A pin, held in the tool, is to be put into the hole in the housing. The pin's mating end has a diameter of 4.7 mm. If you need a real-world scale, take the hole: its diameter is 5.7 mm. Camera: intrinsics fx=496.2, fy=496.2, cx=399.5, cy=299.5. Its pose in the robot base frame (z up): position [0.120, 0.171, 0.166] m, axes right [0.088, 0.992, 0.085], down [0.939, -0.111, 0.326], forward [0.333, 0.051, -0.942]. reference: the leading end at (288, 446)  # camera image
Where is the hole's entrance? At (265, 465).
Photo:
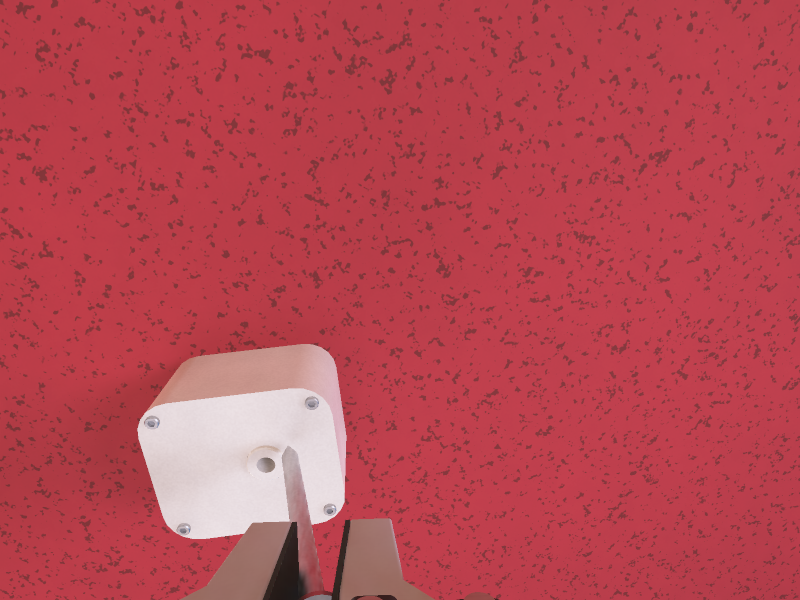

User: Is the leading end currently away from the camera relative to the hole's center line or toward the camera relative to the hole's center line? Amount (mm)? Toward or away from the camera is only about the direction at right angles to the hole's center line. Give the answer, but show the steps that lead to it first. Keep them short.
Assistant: Leading end at (288, 446), hole at (265, 465)
Gap along the axis ≈ 0.2 mm
Pushed straight in, it lands at (288, 446)
Its miss has a component of 22.7 px toward the camera
Scale that way ≈ 2.75 px/mm
Offset = 22.7 / 2.75 = 8.3 mm
So: toward, 8.3 mm
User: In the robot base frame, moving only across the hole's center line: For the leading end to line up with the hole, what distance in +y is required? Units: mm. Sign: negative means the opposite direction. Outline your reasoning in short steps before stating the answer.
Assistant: Move right ≈ -5.3 mm, along [0.35, 0.93, 0.00]
Move away from the camera ≈ 8.3 mm, along [0.93, -0.35, 0.00]
y: -5.3 × 0.93 + 8.3 × -0.35 = -7.8 mm
So: -7.8
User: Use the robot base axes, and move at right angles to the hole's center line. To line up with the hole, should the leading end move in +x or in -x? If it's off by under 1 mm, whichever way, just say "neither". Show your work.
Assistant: Move right ≈ -5.3 mm, along [0.35, 0.93, 0.00]
Move away from the camera ≈ 8.3 mm, along [0.93, -0.35, 0.00]
x: -5.3 × 0.35 + 8.3 × 0.93 = 5.9 mm
So: +x
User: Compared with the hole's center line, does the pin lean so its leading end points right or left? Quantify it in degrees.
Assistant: left, 9°
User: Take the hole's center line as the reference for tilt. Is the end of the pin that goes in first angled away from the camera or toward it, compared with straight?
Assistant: away
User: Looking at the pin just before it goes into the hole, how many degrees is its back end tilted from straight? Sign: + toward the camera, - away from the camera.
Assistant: +12°
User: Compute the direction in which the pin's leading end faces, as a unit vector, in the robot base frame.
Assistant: [0.14, -0.22, -0.97]
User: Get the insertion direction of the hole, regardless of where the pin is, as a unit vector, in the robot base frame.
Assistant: [0.00, 0.00, -1.00]
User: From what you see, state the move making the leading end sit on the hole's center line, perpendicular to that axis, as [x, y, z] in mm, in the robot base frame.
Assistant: [5.9, -7.9, 0.0]
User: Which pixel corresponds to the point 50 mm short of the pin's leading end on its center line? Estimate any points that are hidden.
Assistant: (304, 549)
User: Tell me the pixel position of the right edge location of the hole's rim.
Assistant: (275, 466)
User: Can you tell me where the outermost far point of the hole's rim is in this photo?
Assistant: (264, 472)
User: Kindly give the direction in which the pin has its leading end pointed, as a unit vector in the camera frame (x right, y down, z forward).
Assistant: [-0.28, -0.16, 0.95]
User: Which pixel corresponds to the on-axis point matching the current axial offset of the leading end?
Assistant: (265, 465)
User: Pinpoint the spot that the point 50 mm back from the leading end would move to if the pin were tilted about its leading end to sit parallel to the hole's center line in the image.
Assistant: (258, 588)
